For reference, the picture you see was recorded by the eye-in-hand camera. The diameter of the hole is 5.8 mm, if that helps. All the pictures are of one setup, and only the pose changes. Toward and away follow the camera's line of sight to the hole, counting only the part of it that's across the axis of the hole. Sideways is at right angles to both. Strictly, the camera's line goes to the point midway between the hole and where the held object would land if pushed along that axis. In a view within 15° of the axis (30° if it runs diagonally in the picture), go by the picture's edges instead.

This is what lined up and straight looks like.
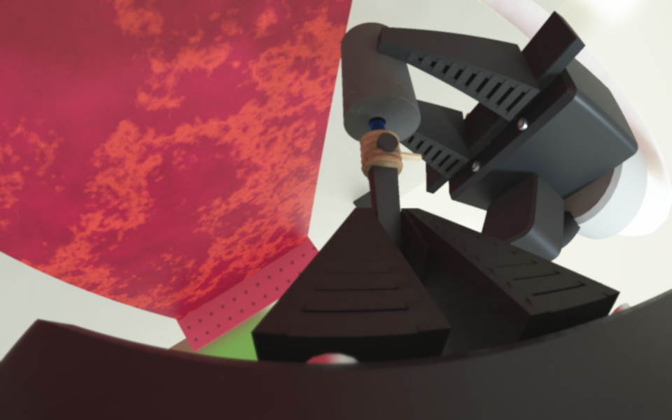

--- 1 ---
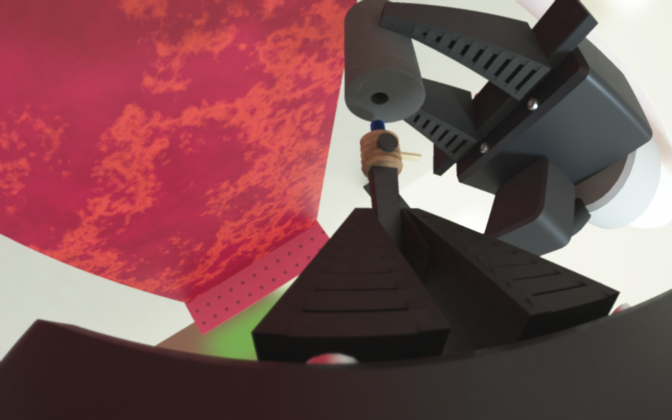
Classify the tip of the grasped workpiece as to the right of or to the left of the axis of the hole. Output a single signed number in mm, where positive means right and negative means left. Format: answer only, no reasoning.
-1.6
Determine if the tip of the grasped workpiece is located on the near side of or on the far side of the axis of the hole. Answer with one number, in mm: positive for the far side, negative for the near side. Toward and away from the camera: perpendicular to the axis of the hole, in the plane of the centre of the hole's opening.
7.9
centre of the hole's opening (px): (379, 98)

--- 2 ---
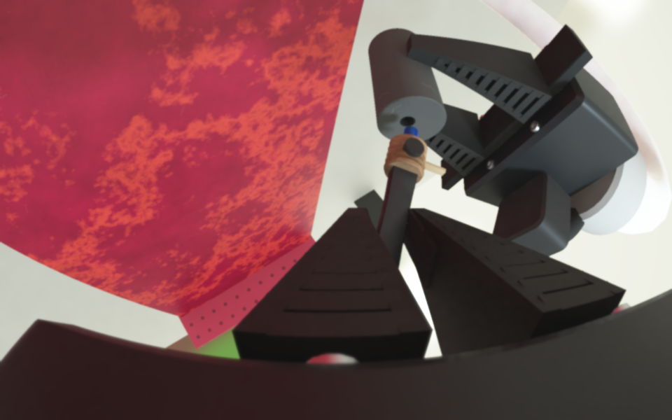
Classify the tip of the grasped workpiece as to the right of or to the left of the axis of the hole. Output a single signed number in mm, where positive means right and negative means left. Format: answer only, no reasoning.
0.7
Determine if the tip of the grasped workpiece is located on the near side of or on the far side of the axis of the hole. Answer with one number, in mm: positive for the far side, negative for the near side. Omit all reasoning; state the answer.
-4.3
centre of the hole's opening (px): (407, 121)

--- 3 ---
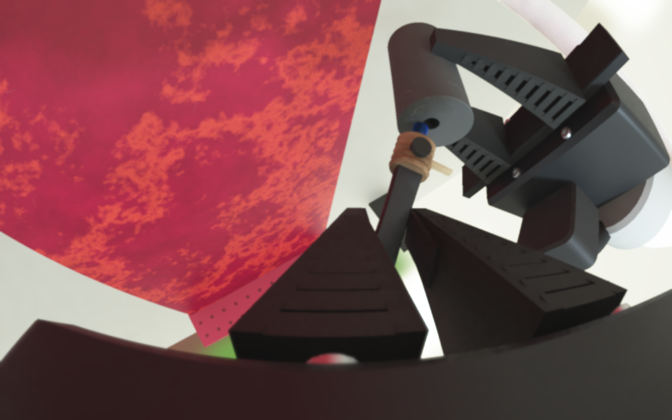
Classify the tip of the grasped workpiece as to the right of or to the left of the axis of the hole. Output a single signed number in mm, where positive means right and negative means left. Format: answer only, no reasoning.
-3.6
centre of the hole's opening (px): (431, 123)

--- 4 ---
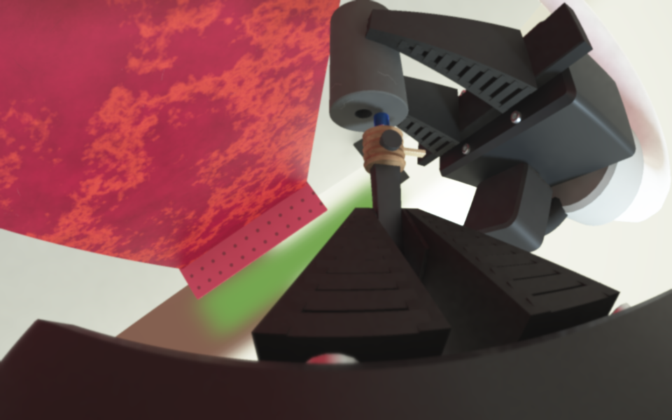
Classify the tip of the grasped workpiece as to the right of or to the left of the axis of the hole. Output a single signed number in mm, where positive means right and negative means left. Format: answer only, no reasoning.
5.9
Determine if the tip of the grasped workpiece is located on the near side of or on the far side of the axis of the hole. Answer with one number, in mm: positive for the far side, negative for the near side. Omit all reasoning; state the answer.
-1.8
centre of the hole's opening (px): (363, 113)

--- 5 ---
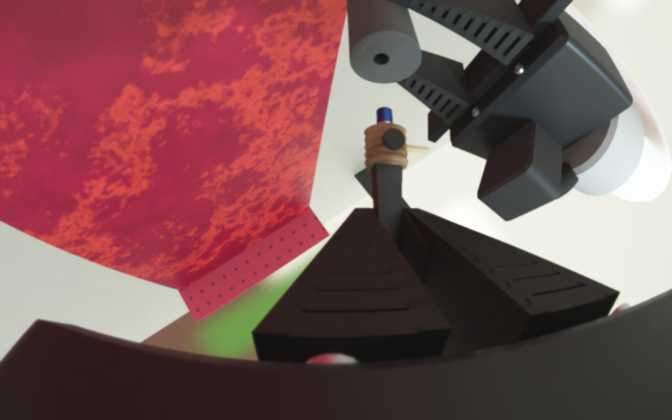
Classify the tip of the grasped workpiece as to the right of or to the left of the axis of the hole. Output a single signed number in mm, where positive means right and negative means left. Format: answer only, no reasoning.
-1.3
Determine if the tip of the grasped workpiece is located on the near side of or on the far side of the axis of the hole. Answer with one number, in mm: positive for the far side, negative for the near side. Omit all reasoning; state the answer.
-0.6
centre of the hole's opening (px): (381, 59)

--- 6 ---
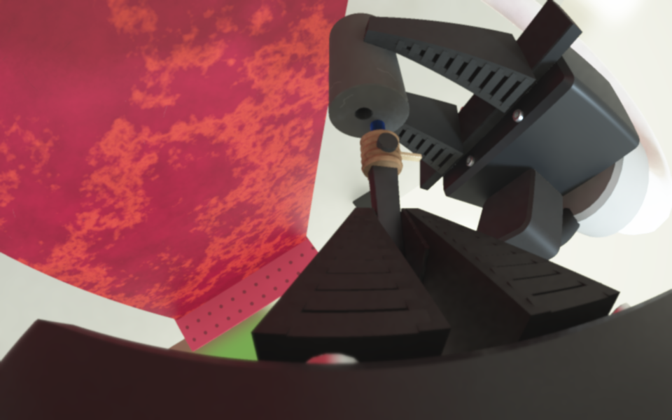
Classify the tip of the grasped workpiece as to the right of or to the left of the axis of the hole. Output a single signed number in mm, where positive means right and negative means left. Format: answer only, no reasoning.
4.2
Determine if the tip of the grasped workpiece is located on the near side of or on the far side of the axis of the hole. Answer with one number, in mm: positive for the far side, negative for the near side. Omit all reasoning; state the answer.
5.4
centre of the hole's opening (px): (363, 113)

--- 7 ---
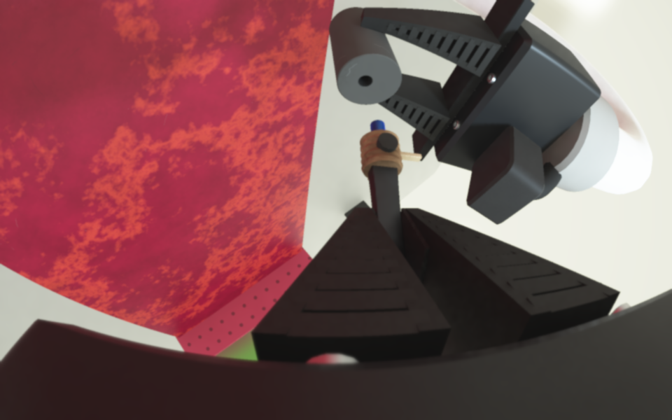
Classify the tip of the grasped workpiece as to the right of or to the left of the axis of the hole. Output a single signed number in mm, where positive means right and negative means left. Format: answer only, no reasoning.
0.5
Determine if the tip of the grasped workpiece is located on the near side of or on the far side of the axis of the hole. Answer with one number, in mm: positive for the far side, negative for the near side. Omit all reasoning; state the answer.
-1.5
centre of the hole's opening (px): (365, 81)
